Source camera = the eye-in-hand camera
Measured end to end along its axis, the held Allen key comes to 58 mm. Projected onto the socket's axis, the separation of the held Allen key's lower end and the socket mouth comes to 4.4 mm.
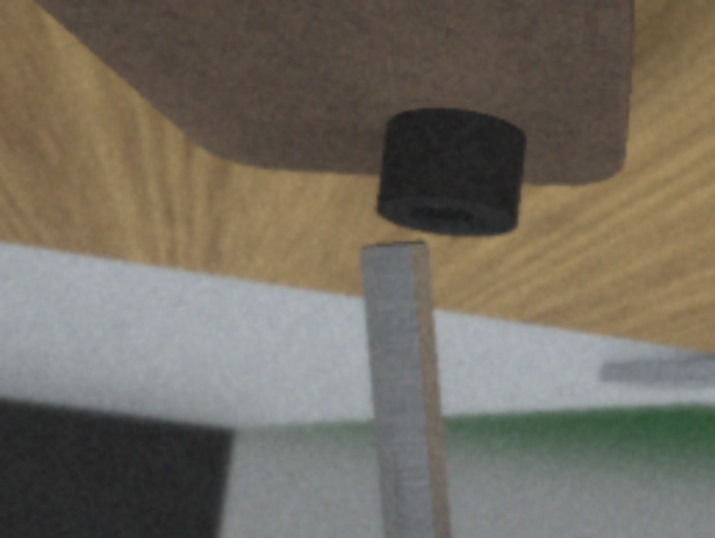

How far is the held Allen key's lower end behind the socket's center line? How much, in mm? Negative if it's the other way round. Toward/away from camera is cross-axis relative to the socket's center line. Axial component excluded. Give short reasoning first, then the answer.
Tip at (393, 242), socket at (446, 218)
Gap along the axis ≈ 4.4 mm
Pushed straight in, it lands at (399, 197)
Its miss has a component of 15.2 px toward the viewer
Scale that way ≈ 2.79 px/mm
Offset = 15.2 / 2.79 = 5.4 mm
=> -5.4

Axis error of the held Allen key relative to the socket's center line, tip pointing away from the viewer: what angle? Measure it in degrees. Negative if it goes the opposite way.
-12

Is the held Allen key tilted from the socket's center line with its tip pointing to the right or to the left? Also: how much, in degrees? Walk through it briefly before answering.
Tip at (393, 242)
20 mm back along its center line: (411, 454)
If it were straight, that would be at (366, 457)
The difference has a component of 43.3 px to the right
At about 10.83 px/mm, that's 43.3 / 10.83 = 4.0 mm
Its rear end leans asin(4.0 / 20) = 12° that way, so its tip points to the left
=> 12 degrees left

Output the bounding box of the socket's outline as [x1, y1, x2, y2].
[414, 209, 478, 227]

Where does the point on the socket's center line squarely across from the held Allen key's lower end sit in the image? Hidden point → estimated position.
(441, 261)

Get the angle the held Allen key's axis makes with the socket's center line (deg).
16
